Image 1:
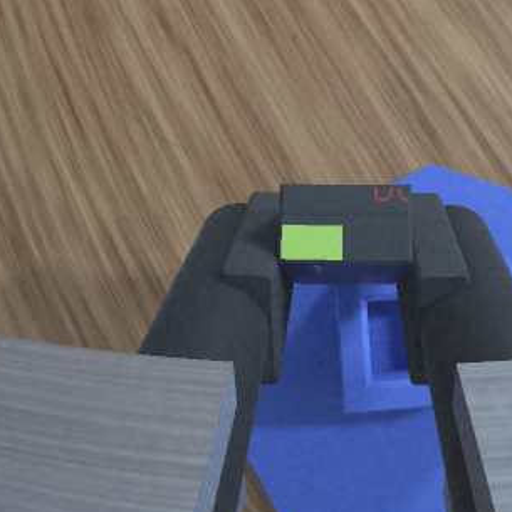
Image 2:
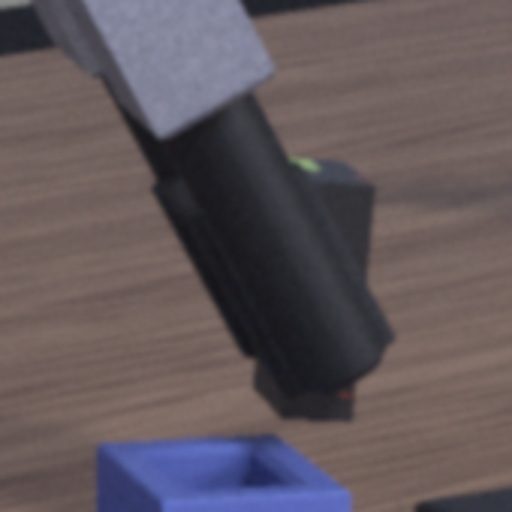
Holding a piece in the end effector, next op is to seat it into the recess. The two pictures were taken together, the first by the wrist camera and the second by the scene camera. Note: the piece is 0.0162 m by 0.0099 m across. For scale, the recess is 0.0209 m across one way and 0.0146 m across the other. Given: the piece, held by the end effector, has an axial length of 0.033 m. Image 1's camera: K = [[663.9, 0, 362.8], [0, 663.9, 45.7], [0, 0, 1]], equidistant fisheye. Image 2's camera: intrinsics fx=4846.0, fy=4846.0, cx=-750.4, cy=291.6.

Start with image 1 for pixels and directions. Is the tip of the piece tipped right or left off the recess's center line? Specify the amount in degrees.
0°

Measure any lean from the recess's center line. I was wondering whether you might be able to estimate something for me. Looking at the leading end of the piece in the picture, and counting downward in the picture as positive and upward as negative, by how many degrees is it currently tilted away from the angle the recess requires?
+4°

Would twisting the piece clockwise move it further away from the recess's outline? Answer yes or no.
Yes

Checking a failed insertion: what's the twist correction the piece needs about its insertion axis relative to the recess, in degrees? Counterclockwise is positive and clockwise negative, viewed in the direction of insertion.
4°

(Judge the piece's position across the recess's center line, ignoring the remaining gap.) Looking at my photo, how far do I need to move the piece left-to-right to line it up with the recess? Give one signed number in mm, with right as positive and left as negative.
+14.7 mm

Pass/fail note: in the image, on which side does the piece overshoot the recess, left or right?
Left

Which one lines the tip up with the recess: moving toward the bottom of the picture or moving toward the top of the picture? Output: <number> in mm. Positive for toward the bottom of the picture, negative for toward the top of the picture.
+14.4

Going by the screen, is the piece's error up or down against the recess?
The error is up on the screen.
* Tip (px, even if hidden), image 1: [345, 256]
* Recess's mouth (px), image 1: [429, 337]
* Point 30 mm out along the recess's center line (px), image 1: [457, 354]
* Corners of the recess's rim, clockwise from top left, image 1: [366, 301], [485, 290], [491, 370], [372, 382]
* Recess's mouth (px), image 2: [220, 466]
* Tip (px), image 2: [301, 407]
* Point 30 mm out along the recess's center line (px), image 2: [223, 247]
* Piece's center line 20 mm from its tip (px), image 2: [315, 264]
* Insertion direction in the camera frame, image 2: [0.03, 0.98, 0.22]
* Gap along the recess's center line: 4.0 mm
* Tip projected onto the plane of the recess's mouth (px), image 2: [301, 435]
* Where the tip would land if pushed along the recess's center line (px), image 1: [345, 257]

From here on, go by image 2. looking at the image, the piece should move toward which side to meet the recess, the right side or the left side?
the left side

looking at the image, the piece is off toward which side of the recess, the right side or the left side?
the right side
